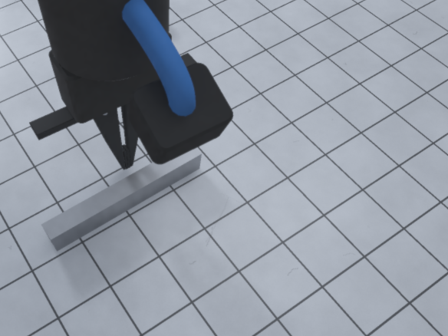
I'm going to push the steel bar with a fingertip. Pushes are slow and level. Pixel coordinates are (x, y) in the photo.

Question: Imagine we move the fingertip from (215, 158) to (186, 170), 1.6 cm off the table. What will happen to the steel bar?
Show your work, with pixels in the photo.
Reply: In the photo, it goes mostly left.
The center of mass is at (125, 194).
The push's line passes through the center of mass.
Pushing left, through the center of mass, slides it with almost no turn.
Answer: It slides along with almost no turn.
